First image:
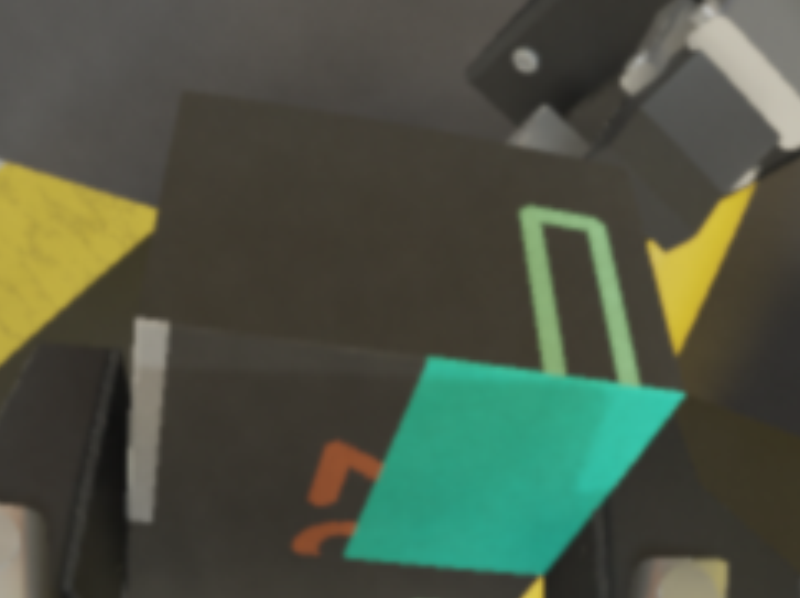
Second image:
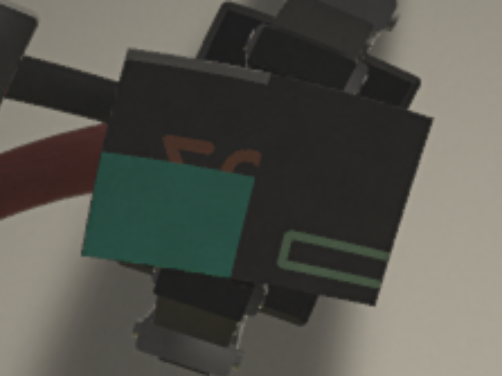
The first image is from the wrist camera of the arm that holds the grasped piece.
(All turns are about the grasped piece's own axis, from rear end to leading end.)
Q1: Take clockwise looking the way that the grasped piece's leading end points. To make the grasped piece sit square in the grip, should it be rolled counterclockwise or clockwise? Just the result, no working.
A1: counterclockwise

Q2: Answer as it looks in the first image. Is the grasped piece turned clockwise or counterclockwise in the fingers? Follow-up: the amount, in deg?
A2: 8 degrees clockwise

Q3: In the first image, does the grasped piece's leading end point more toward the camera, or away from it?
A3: away

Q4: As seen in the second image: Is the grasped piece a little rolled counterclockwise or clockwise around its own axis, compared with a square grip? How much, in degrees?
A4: 8 degrees counterclockwise

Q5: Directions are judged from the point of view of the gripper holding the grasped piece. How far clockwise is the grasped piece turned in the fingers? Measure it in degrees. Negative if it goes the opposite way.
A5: 8
